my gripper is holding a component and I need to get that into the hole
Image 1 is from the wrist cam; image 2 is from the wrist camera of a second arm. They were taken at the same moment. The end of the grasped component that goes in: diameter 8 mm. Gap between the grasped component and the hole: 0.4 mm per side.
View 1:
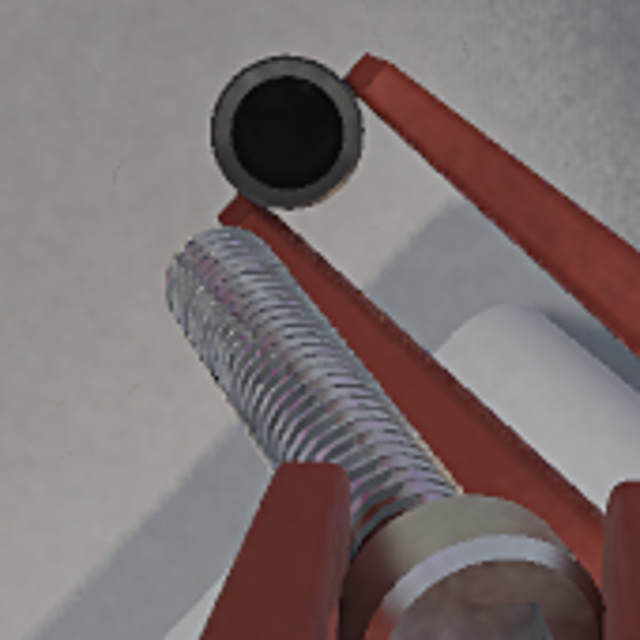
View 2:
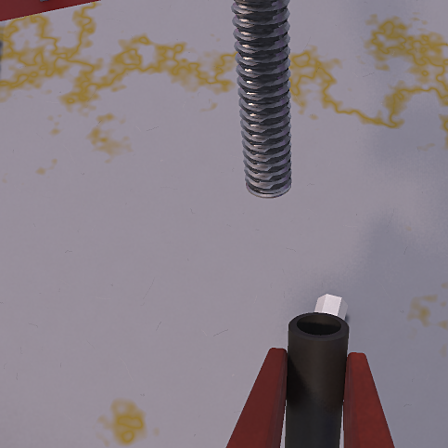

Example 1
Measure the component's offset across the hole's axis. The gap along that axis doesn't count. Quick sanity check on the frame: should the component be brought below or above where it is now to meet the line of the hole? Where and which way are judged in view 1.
Above
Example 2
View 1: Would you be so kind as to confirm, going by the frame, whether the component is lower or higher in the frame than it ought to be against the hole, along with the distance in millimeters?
Lower, 9.3 mm
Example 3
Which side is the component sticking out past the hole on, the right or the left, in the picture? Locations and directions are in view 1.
left
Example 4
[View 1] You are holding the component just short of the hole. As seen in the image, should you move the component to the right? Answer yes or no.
Yes
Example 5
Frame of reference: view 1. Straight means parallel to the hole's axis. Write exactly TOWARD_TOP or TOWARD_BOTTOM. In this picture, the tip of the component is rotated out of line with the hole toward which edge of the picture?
TOWARD_TOP
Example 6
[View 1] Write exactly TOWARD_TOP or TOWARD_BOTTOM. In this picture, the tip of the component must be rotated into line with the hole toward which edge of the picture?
TOWARD_BOTTOM
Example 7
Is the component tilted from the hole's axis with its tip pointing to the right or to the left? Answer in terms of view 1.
left
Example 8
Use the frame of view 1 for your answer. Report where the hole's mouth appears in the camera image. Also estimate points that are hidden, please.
(287, 133)
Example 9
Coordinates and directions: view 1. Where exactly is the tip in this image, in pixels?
(220, 280)
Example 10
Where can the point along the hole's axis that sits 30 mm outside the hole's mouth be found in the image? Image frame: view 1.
(285, 139)
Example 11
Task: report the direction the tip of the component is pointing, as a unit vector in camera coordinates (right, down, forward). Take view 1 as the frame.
[-0.31, -0.37, 0.88]
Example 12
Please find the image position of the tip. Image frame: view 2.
(268, 185)
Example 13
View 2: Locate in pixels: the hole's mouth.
(318, 324)
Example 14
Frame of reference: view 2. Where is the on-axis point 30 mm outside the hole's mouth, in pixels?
(327, 167)
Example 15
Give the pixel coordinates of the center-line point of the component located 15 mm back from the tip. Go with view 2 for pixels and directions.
(264, 101)
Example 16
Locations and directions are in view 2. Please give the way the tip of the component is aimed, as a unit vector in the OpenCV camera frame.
[0.00, 0.66, 0.75]
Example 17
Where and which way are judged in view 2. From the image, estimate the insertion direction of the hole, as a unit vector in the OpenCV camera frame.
[-0.04, 0.88, 0.46]
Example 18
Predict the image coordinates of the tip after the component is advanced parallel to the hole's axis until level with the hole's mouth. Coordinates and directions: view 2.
(267, 329)
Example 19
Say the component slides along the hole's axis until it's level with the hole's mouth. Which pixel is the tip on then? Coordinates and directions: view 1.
(232, 254)
